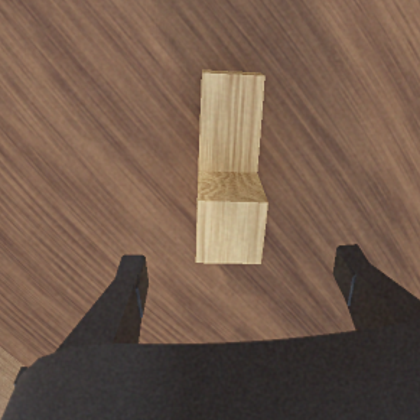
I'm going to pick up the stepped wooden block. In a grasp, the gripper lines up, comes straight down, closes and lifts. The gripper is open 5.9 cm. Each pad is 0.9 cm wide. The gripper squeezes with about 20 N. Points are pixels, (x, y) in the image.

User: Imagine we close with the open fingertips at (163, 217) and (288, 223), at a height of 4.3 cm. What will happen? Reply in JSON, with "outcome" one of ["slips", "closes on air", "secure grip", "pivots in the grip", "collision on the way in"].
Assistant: {"outcome": "secure grip"}
